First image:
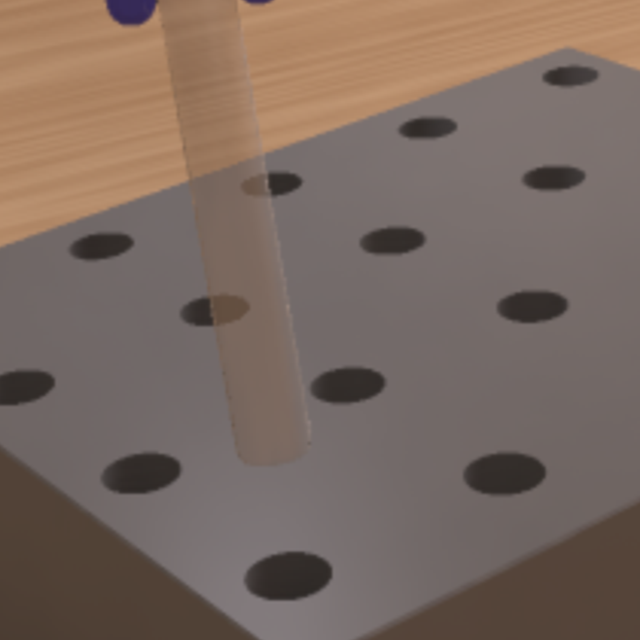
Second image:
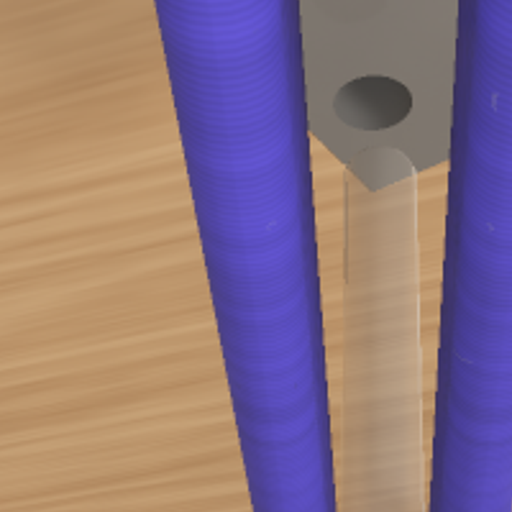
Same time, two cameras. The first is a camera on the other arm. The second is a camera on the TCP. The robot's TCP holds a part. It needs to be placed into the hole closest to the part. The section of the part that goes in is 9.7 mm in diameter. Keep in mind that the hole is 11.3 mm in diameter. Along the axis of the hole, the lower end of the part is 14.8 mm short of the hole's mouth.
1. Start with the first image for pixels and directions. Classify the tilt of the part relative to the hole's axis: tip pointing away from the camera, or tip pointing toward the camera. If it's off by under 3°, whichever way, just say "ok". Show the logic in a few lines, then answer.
If it were straight, the part would be seen about 61° from end-on
It's seen about 69° from end-on
Its back end leans 69 - 61 = 8° away from the camera, so its tip points toward the camera
So: toward
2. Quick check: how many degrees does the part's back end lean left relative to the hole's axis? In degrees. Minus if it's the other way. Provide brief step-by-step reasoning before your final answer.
Tip at x=275, y=453
50 mm back along its center line: x=209, y=70
If it were straight, that would be at x=234, y=83
The difference has a component of 23.9 px left
At about 8.2 px/mm, that's 23.9 / 8.2 = 2.9 mm
Its back end leans asin(2.9 / 50) = 3° that way, so its tip points right
So: 3
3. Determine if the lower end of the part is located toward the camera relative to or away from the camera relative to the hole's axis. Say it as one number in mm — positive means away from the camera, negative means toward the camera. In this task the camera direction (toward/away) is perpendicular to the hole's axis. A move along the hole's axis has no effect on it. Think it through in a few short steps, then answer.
The first image: tip at x=275, y=453, hole at x=288, y=575
The second image: tip at x=380, y=170, hole at x=372, y=103
Let g be the gap along the axis, d the offset away from the first image's camera, and s the offset to the right in the first image
s ≈ 0.1 mm
In the first image it looks 15.1 mm out along the axis: 0.85 g + 0.53 d = 15.1
In the second image it looks 8.3 mm out along the axis: 0.77 g - 0.64 d + 0.03 s = 8.3
Solving: g = 14.8 mm, d = 4.8 mm
So: 4.8
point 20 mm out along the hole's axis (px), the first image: x=272, y=434
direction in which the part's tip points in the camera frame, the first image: [0.16, 0.98, 0.14]
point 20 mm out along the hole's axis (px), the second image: x=382, y=225
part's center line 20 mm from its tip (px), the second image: x=381, y=287
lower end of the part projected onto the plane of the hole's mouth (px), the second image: x=373, y=79
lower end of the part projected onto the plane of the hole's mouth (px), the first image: x=286, y=555
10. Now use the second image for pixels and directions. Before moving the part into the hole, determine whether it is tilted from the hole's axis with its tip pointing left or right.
right
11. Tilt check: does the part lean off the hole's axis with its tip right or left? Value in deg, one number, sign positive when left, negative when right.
-3
